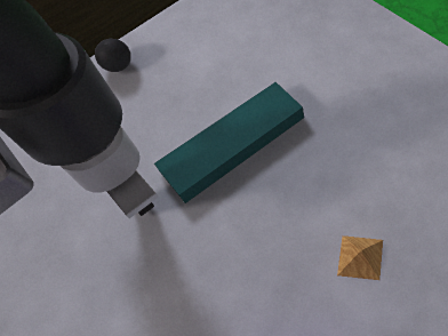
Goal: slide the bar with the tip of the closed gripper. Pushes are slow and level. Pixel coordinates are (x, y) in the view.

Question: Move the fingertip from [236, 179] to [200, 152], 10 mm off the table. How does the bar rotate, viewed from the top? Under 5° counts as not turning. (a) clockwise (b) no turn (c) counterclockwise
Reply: a
